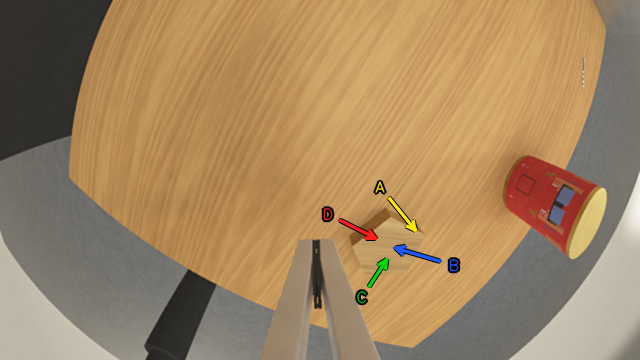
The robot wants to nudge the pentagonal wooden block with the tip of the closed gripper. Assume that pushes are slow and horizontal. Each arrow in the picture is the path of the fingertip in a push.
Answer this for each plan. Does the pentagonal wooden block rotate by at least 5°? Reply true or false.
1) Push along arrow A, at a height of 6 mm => true
